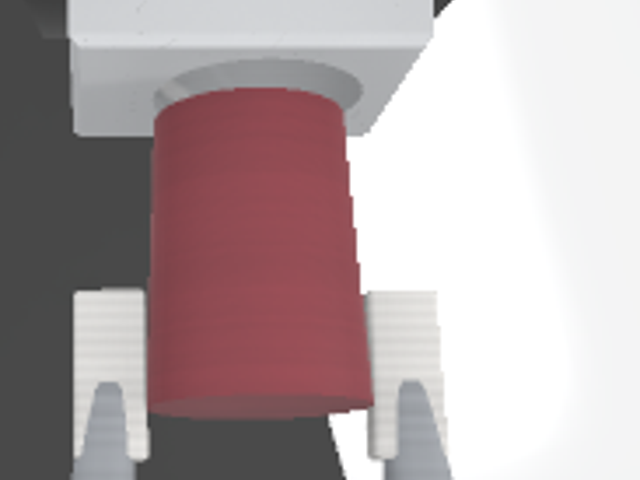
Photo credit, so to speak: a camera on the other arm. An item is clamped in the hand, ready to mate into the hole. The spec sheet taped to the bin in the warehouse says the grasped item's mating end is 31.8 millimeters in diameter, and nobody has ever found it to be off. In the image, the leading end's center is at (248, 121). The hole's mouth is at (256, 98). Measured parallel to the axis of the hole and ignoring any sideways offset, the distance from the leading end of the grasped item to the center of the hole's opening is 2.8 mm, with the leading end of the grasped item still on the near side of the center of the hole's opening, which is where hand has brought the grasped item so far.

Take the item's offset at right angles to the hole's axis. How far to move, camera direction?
2.6 mm toward the camera.
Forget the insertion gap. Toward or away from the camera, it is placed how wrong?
Too far away from the camera
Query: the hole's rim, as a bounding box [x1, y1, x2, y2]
[153, 58, 362, 132]
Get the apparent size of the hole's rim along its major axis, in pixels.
209
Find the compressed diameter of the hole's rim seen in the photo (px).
73
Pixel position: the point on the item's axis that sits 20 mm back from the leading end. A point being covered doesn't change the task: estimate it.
(252, 243)
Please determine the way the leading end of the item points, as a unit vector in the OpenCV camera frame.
[-0.01, -0.97, 0.26]
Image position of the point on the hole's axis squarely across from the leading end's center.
(257, 115)
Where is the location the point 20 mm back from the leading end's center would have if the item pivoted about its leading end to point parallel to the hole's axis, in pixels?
(252, 243)
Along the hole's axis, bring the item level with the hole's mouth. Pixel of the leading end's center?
(247, 104)
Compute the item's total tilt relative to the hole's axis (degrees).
0
